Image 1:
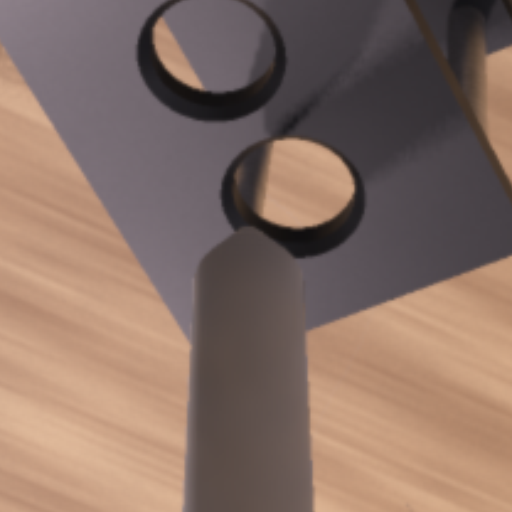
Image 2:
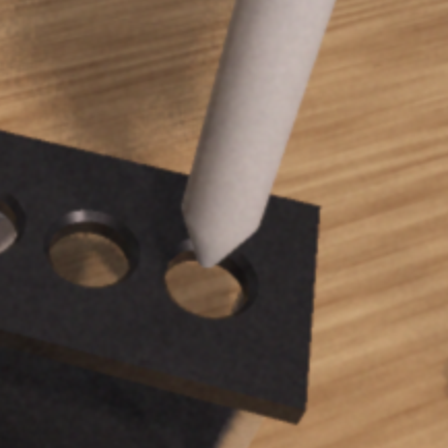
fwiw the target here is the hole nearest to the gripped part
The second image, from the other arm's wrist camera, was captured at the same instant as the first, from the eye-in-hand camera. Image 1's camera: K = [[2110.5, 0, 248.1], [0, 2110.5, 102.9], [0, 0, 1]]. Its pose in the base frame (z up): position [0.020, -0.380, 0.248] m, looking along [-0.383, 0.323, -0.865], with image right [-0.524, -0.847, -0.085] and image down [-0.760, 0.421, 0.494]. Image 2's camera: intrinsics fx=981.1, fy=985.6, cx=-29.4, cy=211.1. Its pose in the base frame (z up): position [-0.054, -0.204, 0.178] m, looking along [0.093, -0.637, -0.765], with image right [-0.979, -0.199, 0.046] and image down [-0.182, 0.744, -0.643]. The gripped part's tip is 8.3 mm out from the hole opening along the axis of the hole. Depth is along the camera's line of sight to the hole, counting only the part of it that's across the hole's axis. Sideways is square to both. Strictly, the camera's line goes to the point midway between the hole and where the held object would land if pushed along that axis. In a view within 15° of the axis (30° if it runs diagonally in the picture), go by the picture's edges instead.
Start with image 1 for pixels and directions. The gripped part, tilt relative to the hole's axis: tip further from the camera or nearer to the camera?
Further

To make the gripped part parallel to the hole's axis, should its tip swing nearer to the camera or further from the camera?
Nearer

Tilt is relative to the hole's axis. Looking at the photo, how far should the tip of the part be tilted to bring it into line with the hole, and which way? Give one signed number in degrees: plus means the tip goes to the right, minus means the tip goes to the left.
4°
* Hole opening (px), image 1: [292, 197]
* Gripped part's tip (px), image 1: [248, 237]
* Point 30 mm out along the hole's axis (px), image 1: [272, 362]
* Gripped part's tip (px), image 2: [206, 261]
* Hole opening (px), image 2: [208, 277]
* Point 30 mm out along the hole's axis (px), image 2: [259, 147]
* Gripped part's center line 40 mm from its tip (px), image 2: [273, 36]
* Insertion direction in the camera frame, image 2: [-0.05, 0.64, 0.76]
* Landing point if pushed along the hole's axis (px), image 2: [194, 292]
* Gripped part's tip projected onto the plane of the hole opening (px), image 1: [254, 196]

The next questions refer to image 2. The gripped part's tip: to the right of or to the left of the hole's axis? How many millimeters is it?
Left, 1.3 mm
